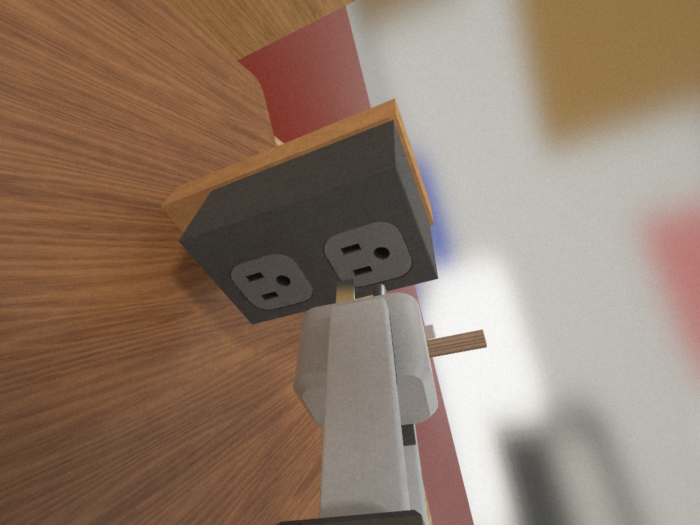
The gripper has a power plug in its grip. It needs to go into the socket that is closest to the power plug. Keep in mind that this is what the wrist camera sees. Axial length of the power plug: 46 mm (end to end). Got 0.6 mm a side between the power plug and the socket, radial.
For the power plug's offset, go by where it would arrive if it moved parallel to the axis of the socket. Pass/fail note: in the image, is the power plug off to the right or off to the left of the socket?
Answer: Off to the left

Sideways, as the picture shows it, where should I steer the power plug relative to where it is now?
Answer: Further right

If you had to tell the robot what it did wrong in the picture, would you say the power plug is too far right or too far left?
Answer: I'd say it's too far left.

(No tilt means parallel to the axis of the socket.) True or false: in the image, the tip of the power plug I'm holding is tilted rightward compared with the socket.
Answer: False

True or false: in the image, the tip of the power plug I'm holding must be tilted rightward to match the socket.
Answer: True

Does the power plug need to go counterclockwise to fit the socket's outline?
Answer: Yes

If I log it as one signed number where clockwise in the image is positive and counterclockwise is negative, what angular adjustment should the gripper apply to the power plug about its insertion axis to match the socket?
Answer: -9°
